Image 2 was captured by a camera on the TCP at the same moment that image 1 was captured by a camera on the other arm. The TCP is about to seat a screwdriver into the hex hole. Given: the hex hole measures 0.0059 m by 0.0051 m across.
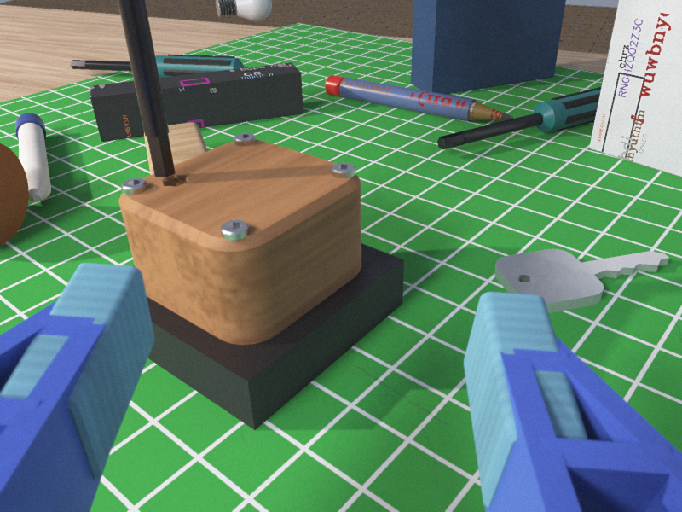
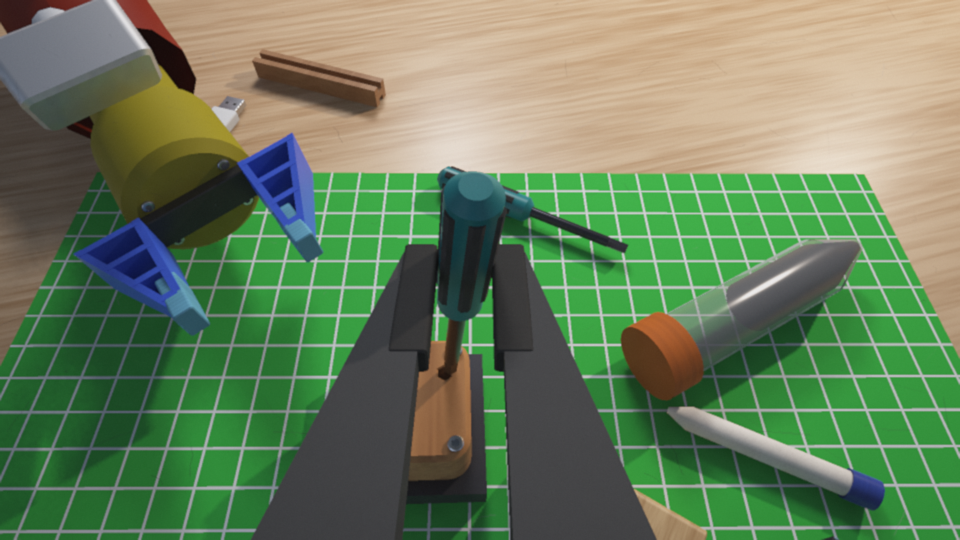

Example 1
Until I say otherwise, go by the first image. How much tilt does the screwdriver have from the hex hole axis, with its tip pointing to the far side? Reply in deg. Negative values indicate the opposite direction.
-6
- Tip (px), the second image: (450, 368)
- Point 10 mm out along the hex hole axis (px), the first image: (168, 141)
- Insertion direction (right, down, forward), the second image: [-0.01, 0.55, 0.83]
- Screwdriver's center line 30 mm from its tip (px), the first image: (139, 44)
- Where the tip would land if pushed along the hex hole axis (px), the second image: (450, 369)

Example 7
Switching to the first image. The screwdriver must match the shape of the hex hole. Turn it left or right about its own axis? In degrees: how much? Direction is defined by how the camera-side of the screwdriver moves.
Right, 2°
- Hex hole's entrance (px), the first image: (175, 180)
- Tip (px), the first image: (164, 174)
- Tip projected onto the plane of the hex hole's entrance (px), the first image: (166, 180)
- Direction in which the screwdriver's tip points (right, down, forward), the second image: [-0.09, 0.50, 0.86]

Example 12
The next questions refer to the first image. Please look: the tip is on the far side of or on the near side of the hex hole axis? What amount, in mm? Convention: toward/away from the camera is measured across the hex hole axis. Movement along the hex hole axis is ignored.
Far side, 1.2 mm
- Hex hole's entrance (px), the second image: (444, 372)
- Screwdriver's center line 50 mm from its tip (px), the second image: (458, 309)

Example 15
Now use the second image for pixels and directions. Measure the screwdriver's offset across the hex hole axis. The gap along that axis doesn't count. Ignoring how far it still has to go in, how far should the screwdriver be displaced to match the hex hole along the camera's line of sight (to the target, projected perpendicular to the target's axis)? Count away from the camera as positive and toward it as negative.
-1.0 mm
